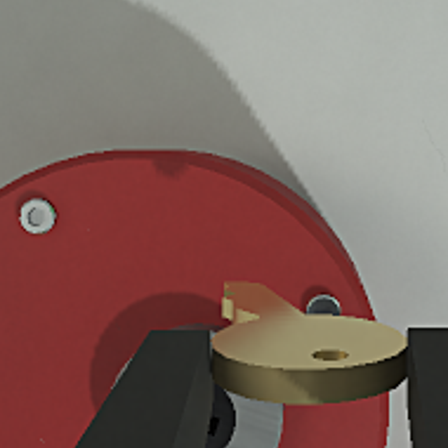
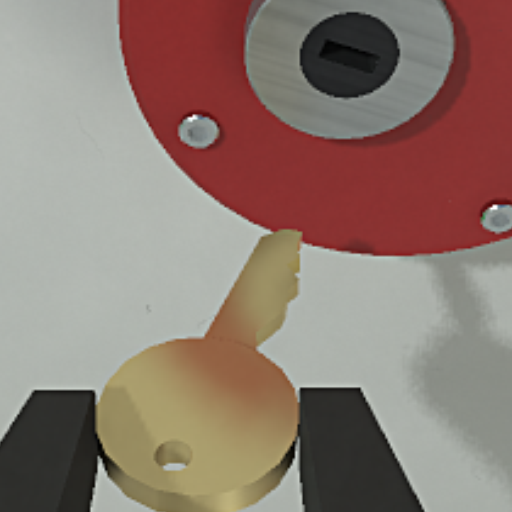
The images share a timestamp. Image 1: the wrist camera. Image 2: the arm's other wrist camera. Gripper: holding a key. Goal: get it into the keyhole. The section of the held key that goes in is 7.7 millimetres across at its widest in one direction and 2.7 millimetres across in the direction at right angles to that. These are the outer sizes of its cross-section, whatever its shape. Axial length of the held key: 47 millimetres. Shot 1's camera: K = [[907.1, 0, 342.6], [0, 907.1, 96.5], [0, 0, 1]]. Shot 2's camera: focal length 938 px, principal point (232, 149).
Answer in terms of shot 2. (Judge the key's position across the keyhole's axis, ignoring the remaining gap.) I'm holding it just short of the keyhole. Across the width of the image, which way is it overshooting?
To the left.
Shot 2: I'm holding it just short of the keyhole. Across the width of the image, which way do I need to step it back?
To the right.
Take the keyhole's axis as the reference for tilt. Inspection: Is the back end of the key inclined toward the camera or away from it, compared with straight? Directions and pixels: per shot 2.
The back end is inclined 7° toward the camera.
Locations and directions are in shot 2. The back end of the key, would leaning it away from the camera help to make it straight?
Yes
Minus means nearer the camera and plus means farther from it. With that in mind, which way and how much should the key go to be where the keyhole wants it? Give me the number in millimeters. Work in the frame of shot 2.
-21.5 mm
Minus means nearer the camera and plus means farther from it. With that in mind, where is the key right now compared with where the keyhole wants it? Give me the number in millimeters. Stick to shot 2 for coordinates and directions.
+21.5 mm
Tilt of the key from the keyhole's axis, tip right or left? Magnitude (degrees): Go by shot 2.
right, 19°
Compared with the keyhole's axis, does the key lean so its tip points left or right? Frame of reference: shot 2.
right
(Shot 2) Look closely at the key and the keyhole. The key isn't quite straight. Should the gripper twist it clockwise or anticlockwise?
clockwise
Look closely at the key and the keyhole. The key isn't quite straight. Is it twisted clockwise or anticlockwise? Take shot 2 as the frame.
anticlockwise
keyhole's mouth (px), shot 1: (193, 419)
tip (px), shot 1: (231, 290)
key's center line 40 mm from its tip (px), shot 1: (322, 365)
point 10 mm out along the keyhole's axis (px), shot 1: (185, 439)
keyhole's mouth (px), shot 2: (349, 56)
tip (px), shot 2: (293, 237)
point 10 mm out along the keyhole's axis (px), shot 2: (355, 96)
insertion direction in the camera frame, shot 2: [0.02, -0.60, 0.80]
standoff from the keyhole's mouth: 12.1 mm
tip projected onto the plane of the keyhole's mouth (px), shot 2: (290, 184)
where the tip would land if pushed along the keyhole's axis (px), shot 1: (238, 279)
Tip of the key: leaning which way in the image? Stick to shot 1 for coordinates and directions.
Left
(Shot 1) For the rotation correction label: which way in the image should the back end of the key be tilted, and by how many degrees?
Left, 20°
